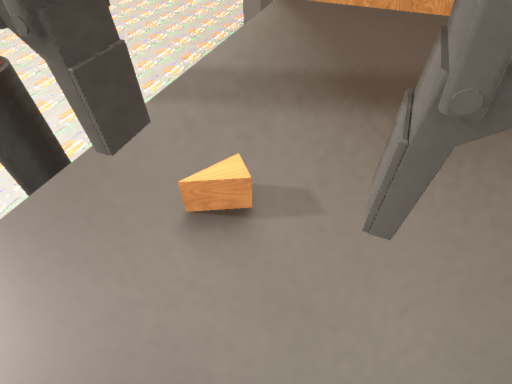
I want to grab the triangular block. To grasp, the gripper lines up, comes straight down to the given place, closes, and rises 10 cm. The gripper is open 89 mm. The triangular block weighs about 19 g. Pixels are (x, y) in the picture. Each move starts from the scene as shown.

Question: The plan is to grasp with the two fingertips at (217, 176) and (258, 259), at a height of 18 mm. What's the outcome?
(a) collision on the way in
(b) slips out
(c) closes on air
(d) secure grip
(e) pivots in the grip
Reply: d

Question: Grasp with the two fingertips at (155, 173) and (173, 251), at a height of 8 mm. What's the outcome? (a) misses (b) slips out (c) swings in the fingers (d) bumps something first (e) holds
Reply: a

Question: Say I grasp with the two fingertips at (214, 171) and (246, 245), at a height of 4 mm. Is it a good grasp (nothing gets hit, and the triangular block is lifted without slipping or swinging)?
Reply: Yes

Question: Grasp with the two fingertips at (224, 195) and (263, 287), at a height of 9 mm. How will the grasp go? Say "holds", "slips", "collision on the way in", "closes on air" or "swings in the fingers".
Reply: collision on the way in

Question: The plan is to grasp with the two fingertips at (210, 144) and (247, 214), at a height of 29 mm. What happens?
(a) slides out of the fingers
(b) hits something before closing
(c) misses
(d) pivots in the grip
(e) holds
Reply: e

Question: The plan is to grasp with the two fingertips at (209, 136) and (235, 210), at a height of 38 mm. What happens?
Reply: A finger catches its edge, and pushes it aside.
